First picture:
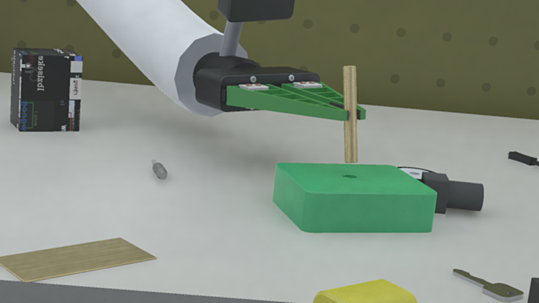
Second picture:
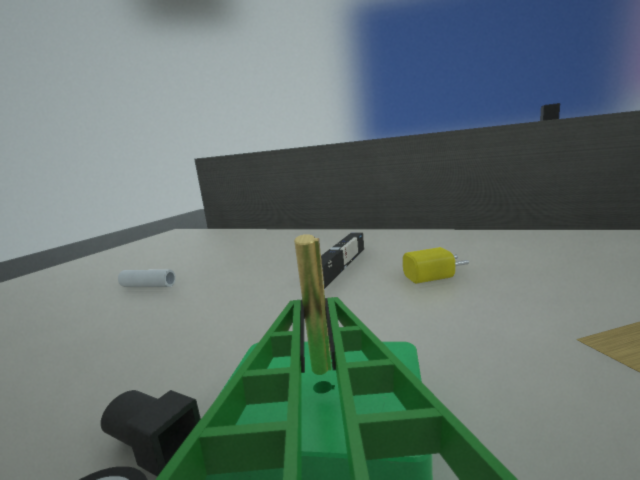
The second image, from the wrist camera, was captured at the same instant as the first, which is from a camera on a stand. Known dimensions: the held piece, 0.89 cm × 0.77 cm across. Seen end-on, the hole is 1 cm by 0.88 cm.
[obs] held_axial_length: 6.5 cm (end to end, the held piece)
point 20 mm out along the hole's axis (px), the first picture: (354, 147)
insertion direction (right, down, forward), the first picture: [-0.09, 0.97, 0.22]
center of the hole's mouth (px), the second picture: (322, 387)
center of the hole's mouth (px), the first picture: (350, 176)
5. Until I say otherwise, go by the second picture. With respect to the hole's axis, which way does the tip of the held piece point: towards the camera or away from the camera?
away
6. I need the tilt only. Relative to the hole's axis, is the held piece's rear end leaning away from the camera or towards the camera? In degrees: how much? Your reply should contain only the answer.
towards, 13°
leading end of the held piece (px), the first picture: (352, 162)
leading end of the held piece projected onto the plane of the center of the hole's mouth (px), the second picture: (322, 387)
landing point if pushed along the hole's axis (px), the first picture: (350, 176)
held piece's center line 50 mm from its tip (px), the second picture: (309, 274)
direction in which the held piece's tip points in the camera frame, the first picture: [0.02, 1.00, 0.03]
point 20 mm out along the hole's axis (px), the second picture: (317, 348)
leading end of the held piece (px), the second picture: (320, 368)
